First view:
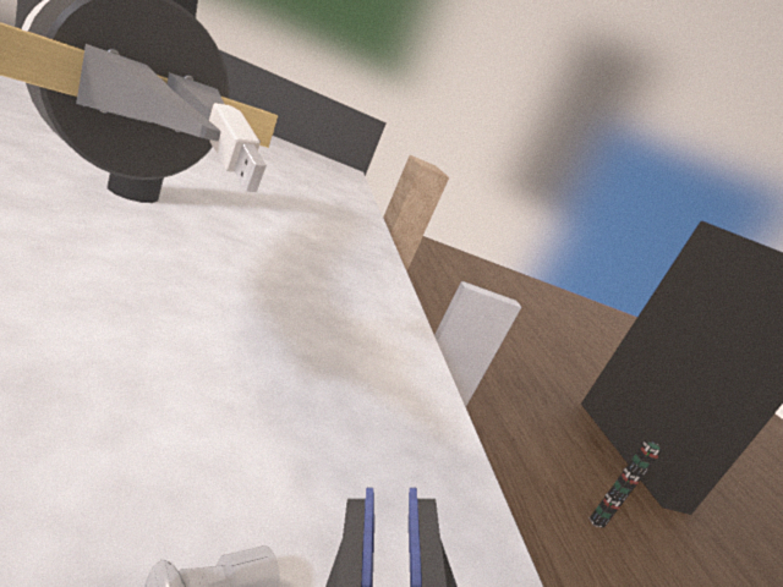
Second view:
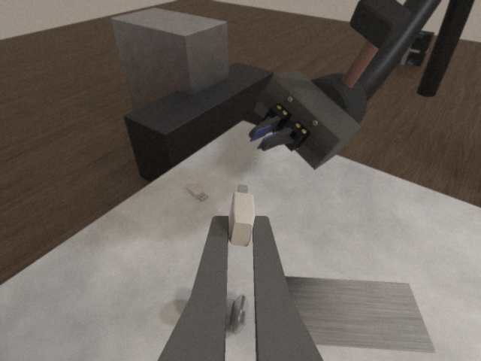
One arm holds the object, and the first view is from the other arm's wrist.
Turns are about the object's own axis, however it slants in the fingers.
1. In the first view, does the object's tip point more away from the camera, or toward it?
toward
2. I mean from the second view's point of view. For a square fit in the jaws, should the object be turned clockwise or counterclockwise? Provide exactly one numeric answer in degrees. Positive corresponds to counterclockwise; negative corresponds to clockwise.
9
